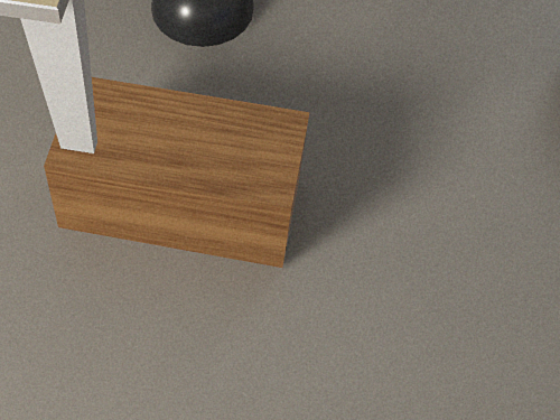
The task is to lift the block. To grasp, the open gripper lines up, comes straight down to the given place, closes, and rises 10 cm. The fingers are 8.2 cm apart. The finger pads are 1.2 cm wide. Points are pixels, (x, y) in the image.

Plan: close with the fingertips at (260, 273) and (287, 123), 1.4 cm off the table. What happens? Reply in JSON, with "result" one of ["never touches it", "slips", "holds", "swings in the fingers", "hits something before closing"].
{"result": "holds"}
